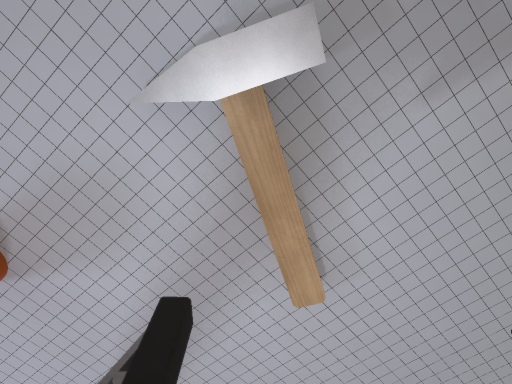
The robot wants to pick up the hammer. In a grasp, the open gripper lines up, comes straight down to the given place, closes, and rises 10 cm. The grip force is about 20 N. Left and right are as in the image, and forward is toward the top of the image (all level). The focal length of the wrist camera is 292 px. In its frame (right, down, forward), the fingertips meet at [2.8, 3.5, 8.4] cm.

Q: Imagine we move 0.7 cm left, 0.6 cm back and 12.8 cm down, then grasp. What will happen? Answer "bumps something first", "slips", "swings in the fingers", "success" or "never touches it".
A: swings in the fingers

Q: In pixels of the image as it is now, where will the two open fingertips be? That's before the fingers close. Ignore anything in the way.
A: [224, 179] and [355, 182]
